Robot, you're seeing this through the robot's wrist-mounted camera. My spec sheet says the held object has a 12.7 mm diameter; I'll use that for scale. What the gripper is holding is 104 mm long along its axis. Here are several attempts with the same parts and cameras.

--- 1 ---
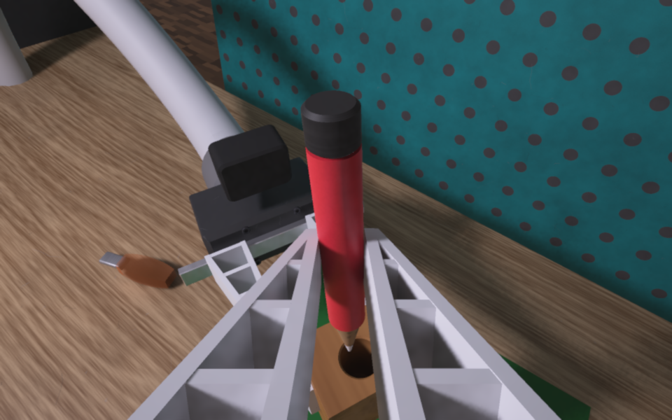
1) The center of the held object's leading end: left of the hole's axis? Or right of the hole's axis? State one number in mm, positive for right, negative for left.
-4.2
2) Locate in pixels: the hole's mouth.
[360, 357]

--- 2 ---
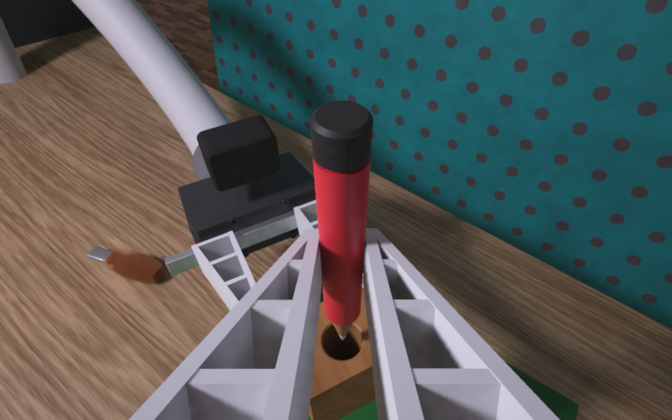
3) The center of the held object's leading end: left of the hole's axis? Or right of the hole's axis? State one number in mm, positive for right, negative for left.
0.0
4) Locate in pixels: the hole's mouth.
[342, 339]
